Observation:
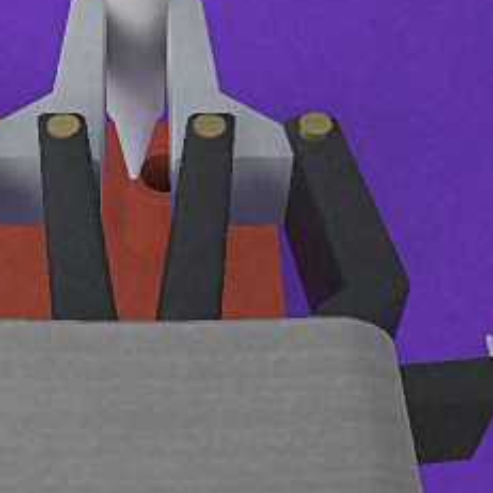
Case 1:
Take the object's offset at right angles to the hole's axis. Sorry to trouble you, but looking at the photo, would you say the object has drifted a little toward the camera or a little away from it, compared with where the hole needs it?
toward

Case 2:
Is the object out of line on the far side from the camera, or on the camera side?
On the camera side, 4 mm.

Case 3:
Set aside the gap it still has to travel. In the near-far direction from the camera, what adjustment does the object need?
Move it farther from the camera.

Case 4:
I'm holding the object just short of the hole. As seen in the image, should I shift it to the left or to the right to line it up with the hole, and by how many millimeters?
To the right, 6 mm

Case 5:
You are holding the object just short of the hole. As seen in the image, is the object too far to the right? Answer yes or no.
No

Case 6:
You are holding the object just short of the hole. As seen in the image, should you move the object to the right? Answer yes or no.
Yes

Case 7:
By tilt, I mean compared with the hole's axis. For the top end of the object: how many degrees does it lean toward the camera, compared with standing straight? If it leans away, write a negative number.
-7°

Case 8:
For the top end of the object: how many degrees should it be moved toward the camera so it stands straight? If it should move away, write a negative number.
+7°

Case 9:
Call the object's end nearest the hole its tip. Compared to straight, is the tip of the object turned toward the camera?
Yes

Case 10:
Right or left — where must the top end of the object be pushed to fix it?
It must be pushed to the right.

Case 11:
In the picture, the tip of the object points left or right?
right

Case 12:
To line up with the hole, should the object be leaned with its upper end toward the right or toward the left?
Its upper end should be leaned toward the right.
